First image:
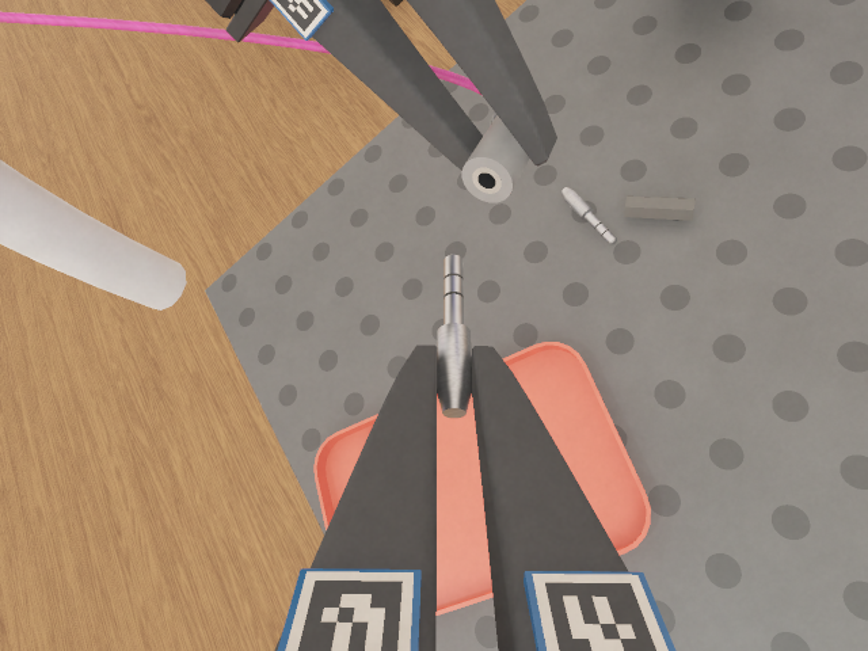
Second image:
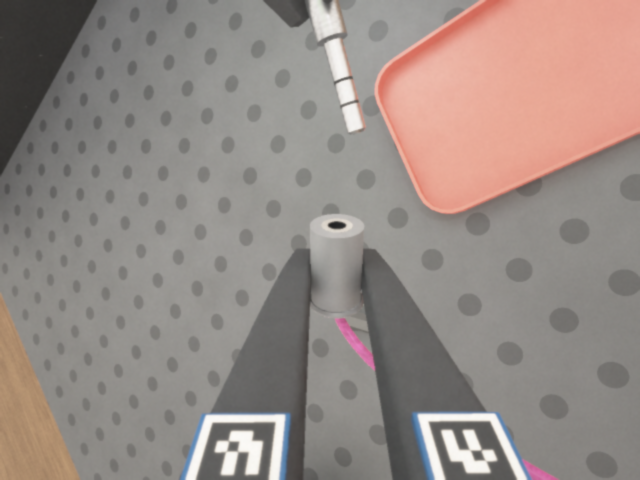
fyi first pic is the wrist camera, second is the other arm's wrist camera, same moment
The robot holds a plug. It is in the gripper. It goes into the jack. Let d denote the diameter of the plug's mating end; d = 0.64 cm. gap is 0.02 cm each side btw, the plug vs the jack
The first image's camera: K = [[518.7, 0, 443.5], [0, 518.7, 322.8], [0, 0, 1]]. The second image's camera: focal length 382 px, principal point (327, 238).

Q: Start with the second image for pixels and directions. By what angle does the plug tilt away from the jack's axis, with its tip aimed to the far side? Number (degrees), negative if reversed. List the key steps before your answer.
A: If it were straight, the plug would be seen about 77° from end-on
It's seen about 93° from end-on
Its back end leans 93 - 77 = 16° to the far side, so its tip points to the near side
=> -16
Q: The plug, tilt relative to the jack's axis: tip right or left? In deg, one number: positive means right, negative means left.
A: 17
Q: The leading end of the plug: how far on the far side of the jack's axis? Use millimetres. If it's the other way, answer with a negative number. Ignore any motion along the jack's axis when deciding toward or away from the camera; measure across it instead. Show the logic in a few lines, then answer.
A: The second image: tip at (357, 133), jack at (337, 225)
The first image: tip at (453, 258), jack at (486, 180)
Let g be the gap along the axis, d the offset away from the second image's camera, and s the offset to the right in the second image
s ≈ 6.0 mm
In the second image it looks 30.9 mm out along the axis: 0.9 g + 0.44 d - 0.01 s = 30.9
In the first image it looks 3.9 mm across the axis (right is positive): 0.87 d - 0.5 s = 3.9
Solving: g = 30.5 mm, d = 7.9 mm
=> 7.9
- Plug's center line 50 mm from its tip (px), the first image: (454, 391)
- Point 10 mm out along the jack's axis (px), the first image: (476, 198)
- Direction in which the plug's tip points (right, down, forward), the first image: [0.00, -0.82, 0.57]
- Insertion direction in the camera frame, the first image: [0.40, -0.75, 0.53]
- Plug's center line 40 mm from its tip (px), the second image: (323, 6)
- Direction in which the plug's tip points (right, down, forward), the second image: [0.28, 0.94, 0.19]
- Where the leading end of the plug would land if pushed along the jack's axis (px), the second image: (353, 216)
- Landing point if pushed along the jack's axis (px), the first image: (485, 202)
